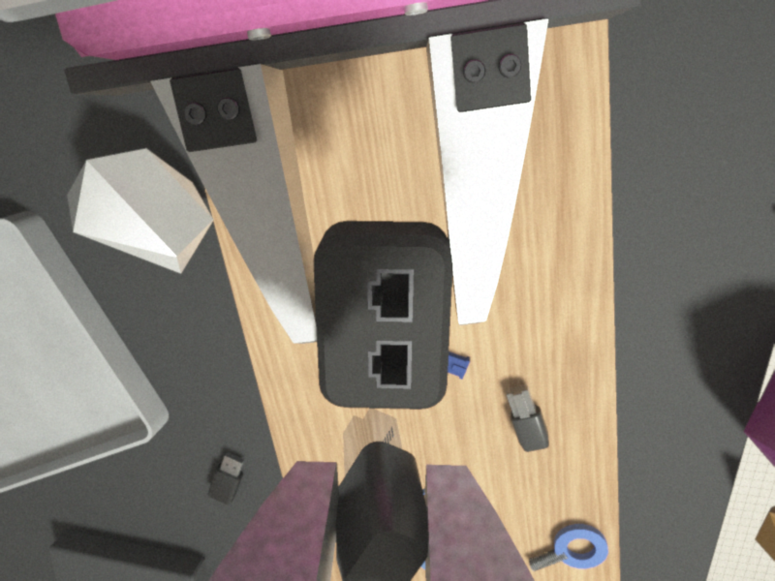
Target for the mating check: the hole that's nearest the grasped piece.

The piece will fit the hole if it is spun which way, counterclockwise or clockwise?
counterclockwise
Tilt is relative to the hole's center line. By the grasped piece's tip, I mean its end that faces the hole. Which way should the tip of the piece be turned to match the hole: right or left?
Right
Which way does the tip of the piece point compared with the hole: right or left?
Left
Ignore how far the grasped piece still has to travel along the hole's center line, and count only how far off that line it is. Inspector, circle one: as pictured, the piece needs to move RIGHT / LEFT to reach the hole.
Right
